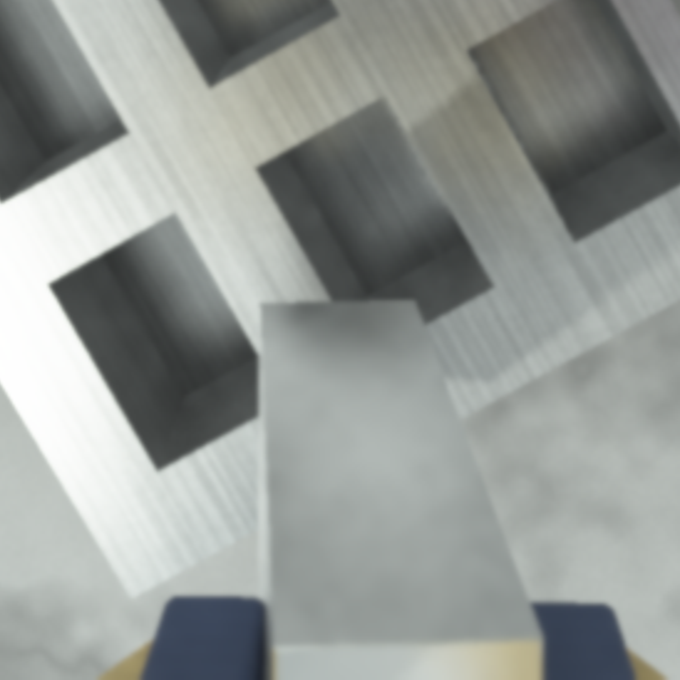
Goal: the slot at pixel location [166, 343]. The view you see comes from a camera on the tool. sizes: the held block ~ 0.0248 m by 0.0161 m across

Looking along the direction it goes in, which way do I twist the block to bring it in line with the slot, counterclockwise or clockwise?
Twist it 30° counterclockwise.
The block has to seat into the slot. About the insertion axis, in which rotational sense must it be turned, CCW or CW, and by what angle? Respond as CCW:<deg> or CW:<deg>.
CCW:30
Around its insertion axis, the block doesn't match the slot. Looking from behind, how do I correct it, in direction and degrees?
Counter-clockwise by 30°
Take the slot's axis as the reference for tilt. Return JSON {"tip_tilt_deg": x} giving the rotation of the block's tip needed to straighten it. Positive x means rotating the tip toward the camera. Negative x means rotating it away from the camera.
{"tip_tilt_deg": 2}
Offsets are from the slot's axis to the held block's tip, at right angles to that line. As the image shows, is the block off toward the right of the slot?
Yes
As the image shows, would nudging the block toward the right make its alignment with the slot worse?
Yes
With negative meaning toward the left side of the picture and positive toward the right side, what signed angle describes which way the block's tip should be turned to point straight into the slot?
+5°
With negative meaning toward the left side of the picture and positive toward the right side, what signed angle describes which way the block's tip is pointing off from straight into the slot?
-5°
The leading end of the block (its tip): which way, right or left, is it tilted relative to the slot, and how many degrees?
Left, 5°
